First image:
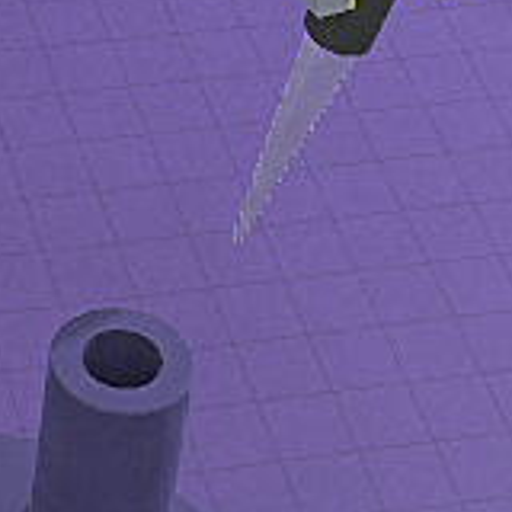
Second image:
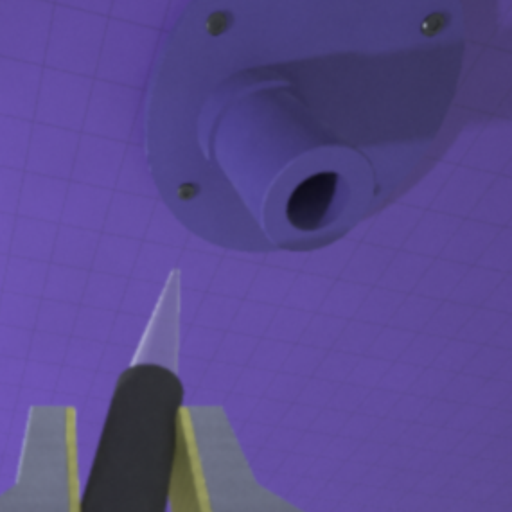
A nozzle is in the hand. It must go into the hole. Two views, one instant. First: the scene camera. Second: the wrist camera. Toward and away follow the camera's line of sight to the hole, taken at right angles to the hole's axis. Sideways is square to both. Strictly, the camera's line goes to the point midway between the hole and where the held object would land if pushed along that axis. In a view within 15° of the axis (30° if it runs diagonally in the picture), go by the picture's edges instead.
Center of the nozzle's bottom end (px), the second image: [176, 271]
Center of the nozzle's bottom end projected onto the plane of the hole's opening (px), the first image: [233, 253]
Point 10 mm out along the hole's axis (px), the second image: [334, 221]
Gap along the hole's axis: 3.5 mm
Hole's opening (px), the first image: [122, 359]
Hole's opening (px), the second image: [317, 202]
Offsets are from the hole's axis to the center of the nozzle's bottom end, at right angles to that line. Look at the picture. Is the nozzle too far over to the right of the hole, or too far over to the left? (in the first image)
right
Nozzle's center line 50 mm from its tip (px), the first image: [345, 16]
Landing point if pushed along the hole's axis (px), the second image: [173, 264]
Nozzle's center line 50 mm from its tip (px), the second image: [146, 402]
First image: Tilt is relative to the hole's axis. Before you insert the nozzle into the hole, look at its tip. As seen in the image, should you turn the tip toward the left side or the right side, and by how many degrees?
The right side, 13.9 degrees
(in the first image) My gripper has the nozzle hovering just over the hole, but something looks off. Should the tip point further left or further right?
Further right.
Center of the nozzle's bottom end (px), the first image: [236, 239]
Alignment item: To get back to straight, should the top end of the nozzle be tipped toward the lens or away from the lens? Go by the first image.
The top end should be tipped 8.4° toward the lens.
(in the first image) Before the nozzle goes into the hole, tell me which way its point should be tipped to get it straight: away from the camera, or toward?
Away
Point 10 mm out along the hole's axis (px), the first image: [127, 317]
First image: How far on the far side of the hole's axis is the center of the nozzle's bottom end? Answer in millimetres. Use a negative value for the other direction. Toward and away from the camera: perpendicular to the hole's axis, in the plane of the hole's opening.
+30.1
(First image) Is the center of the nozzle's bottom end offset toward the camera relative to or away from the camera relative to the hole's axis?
Away
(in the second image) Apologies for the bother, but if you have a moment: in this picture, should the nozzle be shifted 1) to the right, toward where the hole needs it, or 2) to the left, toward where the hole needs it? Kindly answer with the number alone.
1
